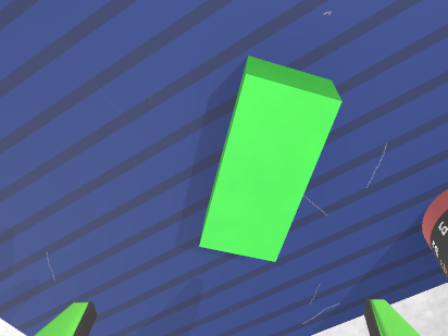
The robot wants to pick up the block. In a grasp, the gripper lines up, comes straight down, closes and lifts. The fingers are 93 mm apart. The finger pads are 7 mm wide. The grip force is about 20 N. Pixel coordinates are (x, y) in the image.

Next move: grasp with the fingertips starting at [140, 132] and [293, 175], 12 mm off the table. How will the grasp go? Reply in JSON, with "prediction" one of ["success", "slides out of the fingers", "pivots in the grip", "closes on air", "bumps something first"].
{"prediction": "bumps something first"}
